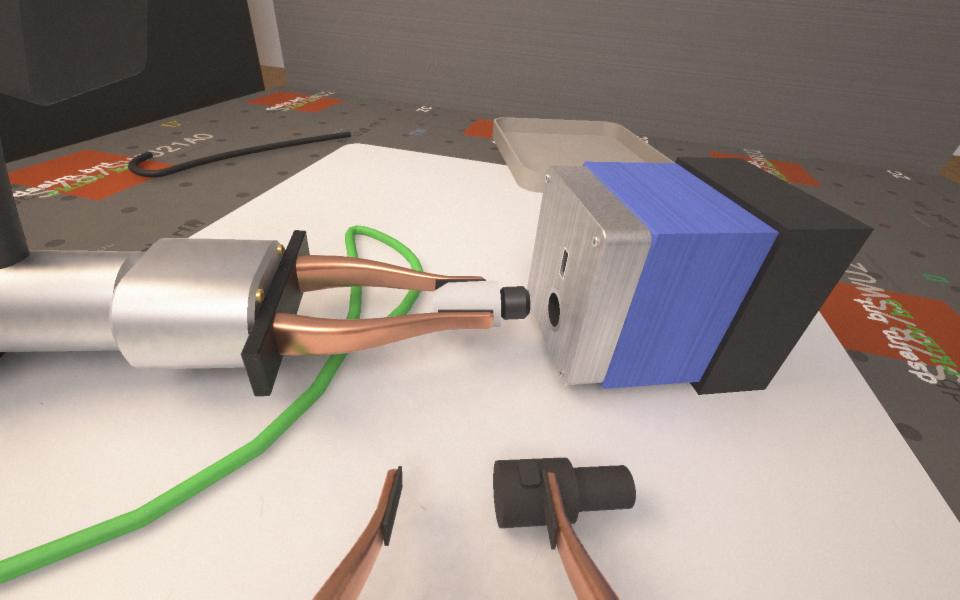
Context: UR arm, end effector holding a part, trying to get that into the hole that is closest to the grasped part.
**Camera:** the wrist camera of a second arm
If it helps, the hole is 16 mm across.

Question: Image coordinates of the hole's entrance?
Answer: (553, 309)
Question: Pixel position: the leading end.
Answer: (528, 302)
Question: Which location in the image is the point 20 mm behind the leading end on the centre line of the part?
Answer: (485, 304)
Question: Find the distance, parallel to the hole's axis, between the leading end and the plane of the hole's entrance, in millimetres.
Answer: 11.1 mm
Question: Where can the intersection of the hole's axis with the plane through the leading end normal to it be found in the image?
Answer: (530, 310)
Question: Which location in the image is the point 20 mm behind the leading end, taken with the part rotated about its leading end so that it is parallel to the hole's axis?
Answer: (486, 303)
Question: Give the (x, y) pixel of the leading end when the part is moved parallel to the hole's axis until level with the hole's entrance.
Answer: (551, 301)
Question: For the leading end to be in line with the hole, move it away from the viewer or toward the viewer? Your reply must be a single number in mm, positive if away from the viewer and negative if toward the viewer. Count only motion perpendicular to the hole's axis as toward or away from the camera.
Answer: -3.4
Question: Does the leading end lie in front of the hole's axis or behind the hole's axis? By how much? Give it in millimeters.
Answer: 3.4 mm behind
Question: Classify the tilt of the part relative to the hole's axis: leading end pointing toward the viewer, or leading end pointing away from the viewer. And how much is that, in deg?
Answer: 7° toward
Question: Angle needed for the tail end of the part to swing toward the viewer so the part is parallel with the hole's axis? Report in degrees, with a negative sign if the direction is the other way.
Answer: 7
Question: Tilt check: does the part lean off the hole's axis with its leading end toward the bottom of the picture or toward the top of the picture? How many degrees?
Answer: 0°
